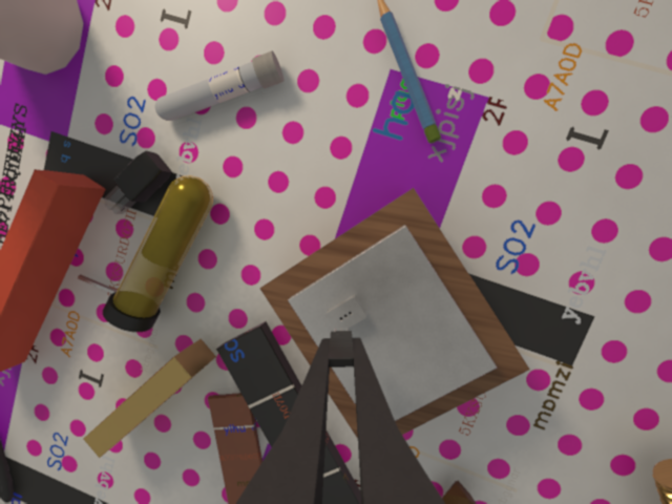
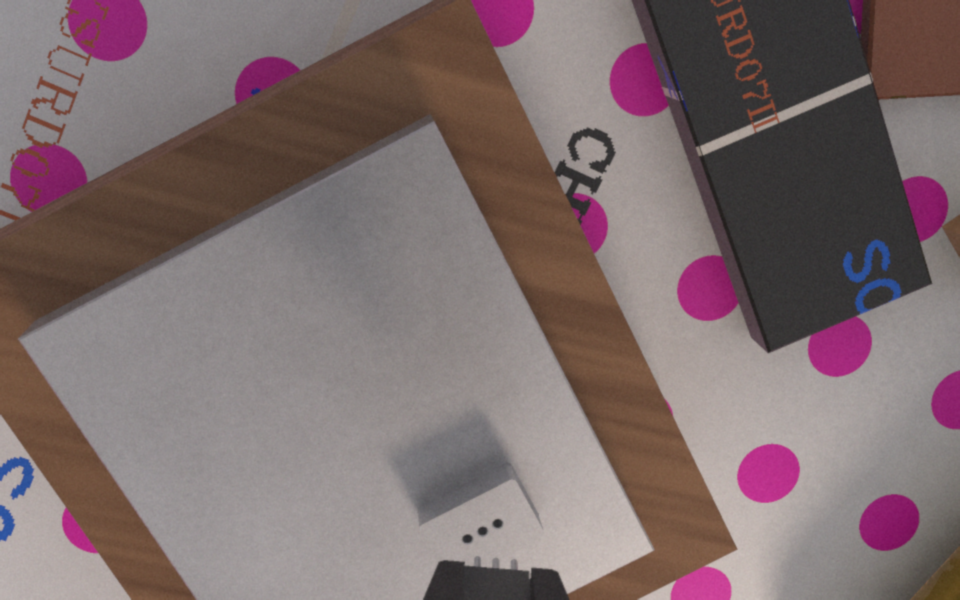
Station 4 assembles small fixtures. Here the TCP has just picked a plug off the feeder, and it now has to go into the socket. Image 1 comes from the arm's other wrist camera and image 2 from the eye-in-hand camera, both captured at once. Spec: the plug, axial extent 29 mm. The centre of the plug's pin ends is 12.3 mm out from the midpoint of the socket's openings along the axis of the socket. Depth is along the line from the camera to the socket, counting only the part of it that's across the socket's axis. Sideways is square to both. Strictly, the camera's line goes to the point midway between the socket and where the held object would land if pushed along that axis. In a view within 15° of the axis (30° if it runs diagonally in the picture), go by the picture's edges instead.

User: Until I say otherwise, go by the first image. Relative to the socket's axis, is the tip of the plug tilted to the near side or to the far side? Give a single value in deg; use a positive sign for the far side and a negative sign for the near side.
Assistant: -1.5
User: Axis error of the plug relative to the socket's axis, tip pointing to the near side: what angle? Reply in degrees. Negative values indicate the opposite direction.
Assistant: +1.5
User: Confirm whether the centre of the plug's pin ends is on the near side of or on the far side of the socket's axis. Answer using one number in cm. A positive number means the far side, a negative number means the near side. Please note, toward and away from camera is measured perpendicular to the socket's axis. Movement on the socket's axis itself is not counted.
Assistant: +0.20
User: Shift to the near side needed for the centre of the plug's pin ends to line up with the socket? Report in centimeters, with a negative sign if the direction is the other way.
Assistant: +0.20
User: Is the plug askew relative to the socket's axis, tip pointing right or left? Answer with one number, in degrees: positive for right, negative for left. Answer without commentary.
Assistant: -8.6
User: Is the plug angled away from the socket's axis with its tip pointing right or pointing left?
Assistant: left
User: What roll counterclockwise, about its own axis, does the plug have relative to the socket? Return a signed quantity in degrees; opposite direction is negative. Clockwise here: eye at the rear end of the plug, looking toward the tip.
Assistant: -31.7
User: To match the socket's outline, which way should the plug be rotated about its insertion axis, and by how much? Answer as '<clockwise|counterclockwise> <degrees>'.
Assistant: counterclockwise 31.7
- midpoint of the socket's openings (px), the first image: (345, 316)
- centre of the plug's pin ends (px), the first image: (341, 328)
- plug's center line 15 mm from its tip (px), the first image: (341, 344)
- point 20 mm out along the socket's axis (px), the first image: (339, 330)
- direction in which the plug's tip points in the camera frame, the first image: [0.02, -0.19, 0.98]
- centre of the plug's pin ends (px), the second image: (495, 560)
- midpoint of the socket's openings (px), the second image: (482, 531)
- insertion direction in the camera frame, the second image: [-0.10, -0.28, 0.95]
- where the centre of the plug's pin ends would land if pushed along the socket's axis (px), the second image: (486, 519)
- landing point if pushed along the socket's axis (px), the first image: (344, 320)
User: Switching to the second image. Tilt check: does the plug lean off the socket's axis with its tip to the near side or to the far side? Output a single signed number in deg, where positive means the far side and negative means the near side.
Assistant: +6.7
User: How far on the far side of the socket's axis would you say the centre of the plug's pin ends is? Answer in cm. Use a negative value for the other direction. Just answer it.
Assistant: -0.18
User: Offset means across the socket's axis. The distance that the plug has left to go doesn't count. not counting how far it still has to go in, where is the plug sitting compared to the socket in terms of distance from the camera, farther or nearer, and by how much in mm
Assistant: nearer, 1.8 mm
